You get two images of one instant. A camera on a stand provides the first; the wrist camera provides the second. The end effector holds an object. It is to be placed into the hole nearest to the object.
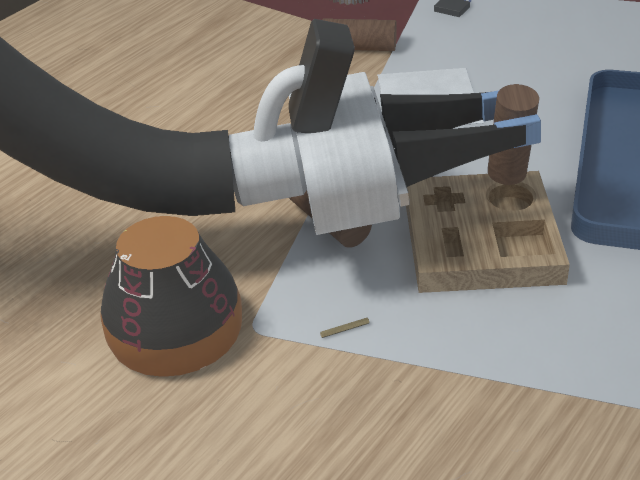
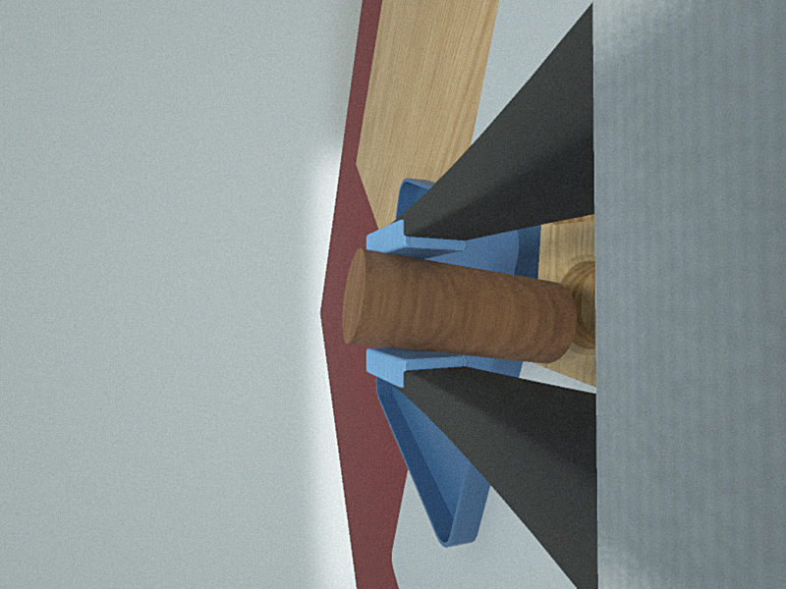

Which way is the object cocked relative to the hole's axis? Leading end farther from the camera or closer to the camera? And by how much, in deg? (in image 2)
0 degrees
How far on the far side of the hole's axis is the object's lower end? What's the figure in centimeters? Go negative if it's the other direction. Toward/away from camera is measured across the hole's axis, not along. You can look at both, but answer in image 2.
-0.2
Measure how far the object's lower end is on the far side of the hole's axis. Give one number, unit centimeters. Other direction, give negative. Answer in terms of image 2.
-0.2
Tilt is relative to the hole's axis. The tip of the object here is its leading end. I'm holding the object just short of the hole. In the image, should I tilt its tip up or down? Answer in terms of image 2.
Up
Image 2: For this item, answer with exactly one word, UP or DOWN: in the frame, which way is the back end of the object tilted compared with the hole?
UP
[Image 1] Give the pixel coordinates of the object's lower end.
[507, 171]
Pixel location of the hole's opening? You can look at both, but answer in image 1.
[511, 195]
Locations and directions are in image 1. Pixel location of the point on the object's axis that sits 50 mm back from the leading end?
[515, 114]
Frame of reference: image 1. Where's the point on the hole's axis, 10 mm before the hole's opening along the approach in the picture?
[512, 183]
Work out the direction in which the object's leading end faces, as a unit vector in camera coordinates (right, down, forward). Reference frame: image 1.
[0.03, 0.68, 0.73]
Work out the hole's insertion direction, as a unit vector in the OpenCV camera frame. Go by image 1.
[0.05, 0.77, 0.64]
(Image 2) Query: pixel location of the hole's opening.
[582, 304]
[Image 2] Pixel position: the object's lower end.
[546, 322]
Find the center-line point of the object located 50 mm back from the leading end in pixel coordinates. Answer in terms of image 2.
[400, 302]
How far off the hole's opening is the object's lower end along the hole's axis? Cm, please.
1.6 cm
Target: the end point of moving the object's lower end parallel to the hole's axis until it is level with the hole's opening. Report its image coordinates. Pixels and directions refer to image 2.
[587, 321]
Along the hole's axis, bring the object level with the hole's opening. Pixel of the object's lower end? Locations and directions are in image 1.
[505, 190]
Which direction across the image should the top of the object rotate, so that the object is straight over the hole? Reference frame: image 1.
Left
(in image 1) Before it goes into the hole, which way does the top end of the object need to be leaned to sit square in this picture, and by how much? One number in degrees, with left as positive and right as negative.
3°
